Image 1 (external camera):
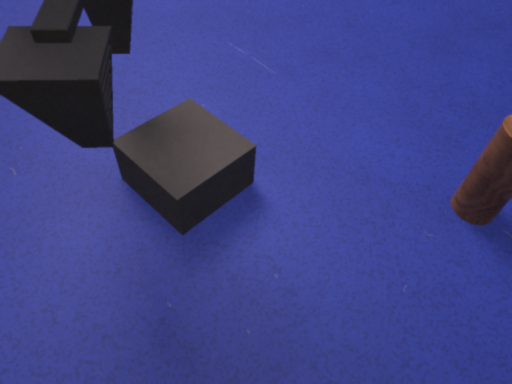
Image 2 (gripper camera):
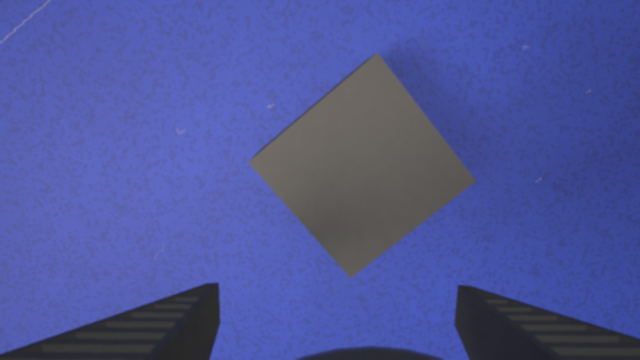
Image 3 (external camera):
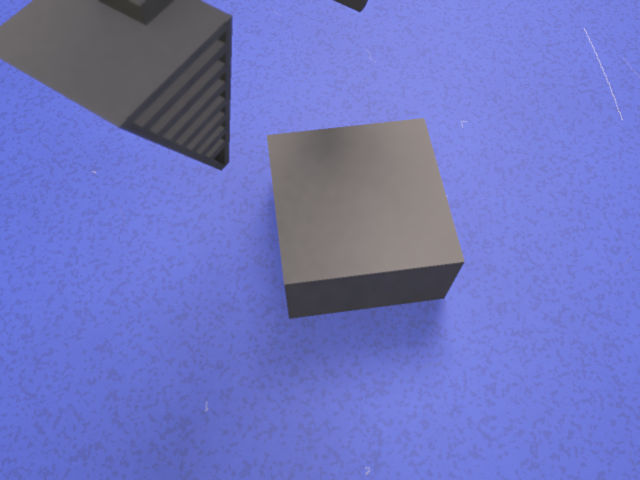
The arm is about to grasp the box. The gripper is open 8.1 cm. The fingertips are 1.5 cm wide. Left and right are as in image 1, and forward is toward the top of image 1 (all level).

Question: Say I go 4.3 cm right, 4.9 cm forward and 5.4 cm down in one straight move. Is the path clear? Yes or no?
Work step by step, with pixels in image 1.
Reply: Path of the gripper's tip: (109, 93) to (196, 114)
Height above the table: 6.7 cm to 1.2 cm
After 4.9 cm, a finger hits the box at (149, 148).
Answer: No
